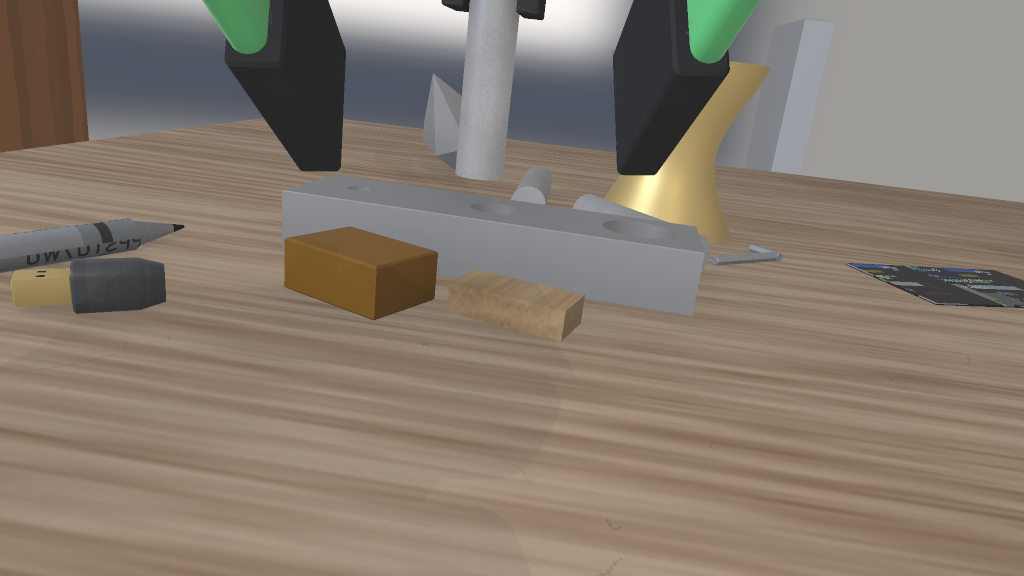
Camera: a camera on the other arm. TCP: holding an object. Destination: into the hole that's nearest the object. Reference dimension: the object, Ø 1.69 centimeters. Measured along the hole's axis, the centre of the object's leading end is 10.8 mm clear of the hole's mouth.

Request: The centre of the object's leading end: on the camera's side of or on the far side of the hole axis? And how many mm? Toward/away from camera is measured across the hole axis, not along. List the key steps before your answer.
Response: Tip at (478, 175), hole at (495, 208)
Gap along the axis ≈ 10.8 mm
Pushed straight in, it lands at (476, 205)
Its miss has a component of 1.0 px away from the camera
Scale that way ≈ 0.55 px/mm
Offset = 1.0 / 0.55 = 1.8 mm
Answer: Far side, 1.8 mm
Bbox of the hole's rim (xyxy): [470, 202, 520, 214]
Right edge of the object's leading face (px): (502, 178)
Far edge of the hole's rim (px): (495, 203)
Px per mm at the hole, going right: 2.8
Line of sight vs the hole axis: 78°
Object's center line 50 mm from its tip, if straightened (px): (492, 28)
